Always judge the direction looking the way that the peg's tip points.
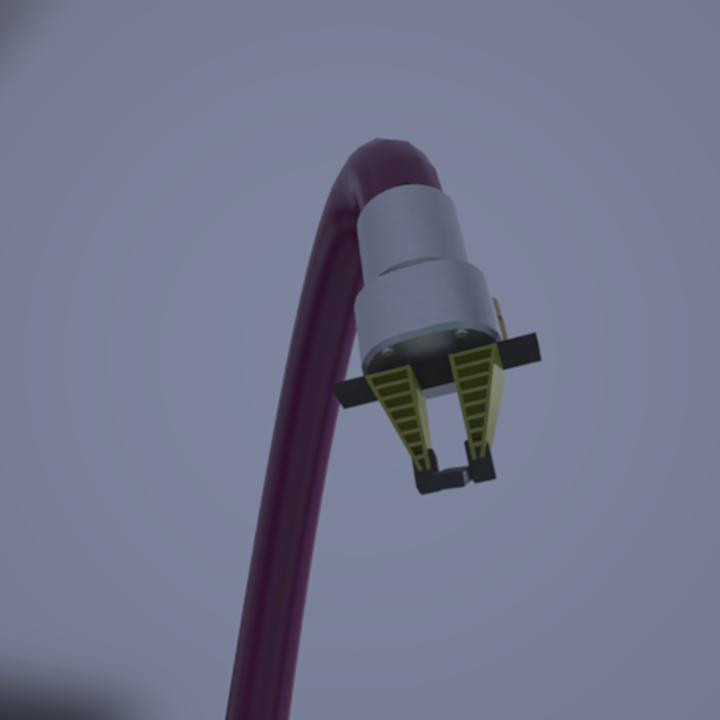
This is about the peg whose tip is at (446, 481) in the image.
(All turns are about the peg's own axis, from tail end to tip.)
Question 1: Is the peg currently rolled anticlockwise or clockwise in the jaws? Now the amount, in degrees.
anticlockwise, 5 degrees
